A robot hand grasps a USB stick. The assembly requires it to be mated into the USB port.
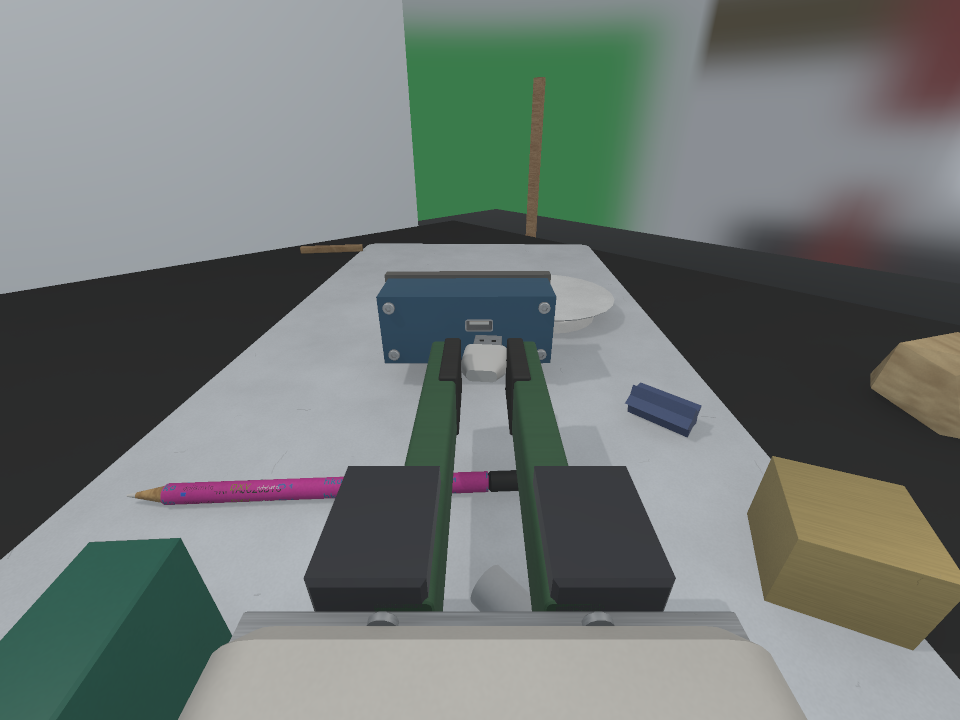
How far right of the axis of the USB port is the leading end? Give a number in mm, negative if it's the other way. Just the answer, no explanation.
4
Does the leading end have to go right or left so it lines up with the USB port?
left
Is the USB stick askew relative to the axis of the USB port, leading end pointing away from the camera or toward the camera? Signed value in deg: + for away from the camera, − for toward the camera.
0
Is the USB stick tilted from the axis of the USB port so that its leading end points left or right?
right
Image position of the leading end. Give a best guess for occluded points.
(488, 339)
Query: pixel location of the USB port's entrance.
(479, 325)
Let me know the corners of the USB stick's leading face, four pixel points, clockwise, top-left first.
(475, 334), (502, 335), (501, 344), (475, 343)
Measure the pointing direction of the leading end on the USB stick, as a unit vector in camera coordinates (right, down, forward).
[0.11, -0.47, 0.88]
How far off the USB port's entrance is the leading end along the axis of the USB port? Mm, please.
17 mm
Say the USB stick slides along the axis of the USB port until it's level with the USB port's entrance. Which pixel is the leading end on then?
(488, 323)
